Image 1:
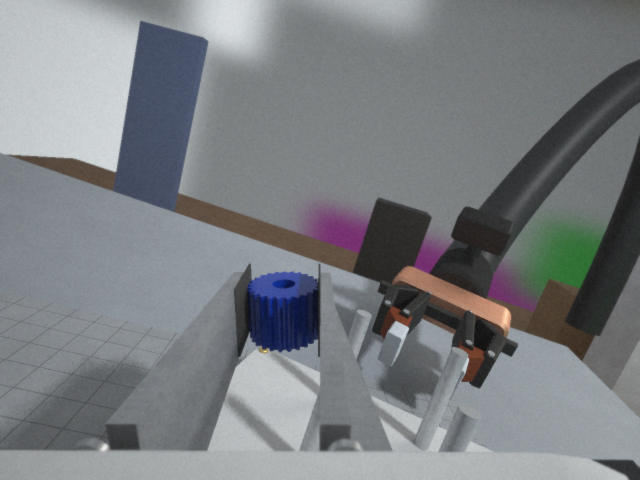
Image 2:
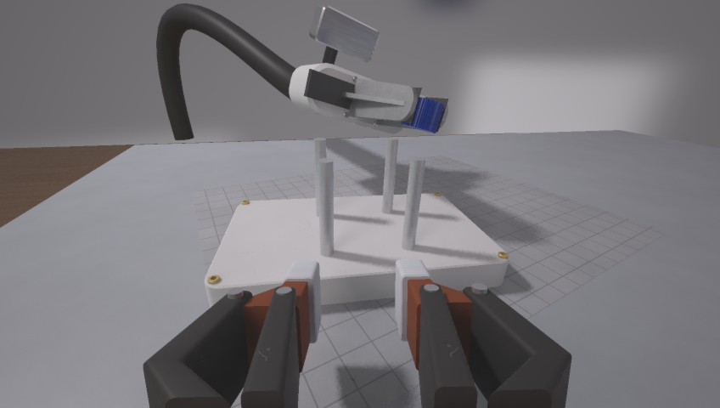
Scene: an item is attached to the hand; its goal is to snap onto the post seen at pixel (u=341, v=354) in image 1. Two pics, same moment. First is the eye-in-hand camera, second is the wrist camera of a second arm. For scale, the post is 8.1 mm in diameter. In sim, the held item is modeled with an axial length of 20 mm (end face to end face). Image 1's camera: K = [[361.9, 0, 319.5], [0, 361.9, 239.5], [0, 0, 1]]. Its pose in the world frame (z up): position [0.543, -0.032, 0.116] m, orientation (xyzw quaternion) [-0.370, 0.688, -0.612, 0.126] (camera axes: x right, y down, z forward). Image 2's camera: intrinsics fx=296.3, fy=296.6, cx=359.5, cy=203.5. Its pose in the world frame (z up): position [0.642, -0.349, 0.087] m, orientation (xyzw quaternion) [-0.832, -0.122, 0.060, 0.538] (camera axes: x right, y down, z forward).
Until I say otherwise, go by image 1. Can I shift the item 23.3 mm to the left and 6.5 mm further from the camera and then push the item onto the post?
Not yet. That move goes the wrong way. Swing the item's back end 16° to the right and 5° further from the camera, pivoting on its bottom. Shift the item 23.3 mm to the right and 6.5 mm further from the camera. Then push it straight on.
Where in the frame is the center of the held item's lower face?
(285, 332)
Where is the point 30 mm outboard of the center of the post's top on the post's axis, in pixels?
(364, 285)
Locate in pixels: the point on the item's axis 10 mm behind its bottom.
(284, 308)
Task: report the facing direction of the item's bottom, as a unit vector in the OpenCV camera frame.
[0.00, 0.96, 0.27]
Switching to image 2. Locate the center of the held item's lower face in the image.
(418, 128)
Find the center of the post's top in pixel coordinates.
(392, 138)
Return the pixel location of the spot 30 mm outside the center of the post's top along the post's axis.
(396, 92)
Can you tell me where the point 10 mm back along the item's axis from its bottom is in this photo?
(422, 115)
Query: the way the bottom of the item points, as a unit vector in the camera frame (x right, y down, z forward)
[-0.26, 0.93, 0.25]
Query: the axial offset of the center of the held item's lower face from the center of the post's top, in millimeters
4.7
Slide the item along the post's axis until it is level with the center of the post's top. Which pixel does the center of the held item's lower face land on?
(417, 135)
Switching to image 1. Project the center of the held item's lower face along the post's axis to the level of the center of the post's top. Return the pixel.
(282, 343)
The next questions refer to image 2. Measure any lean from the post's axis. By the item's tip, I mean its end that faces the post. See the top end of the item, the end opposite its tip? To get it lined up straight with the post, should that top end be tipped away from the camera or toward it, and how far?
Toward the camera, 12 degrees.
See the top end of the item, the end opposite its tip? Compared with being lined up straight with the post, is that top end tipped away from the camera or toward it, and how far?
Away from the camera, 12 degrees.
